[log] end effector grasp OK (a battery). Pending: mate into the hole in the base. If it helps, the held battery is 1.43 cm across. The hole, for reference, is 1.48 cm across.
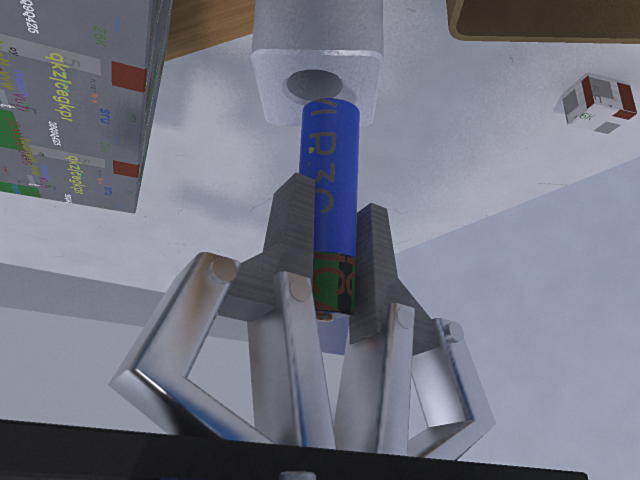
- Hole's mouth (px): [314, 89]
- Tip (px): [331, 111]
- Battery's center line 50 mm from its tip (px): [321, 315]
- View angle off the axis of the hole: 56.7°
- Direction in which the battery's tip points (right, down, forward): [0.05, -0.97, 0.25]
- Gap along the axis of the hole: 9 mm
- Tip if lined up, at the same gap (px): [313, 119]
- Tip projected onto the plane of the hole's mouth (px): [331, 80]

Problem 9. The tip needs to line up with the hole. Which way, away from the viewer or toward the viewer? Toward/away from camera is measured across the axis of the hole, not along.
Away

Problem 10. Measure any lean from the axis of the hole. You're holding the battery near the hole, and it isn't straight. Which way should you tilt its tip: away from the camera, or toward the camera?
away

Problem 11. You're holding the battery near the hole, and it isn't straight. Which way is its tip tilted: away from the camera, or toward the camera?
toward
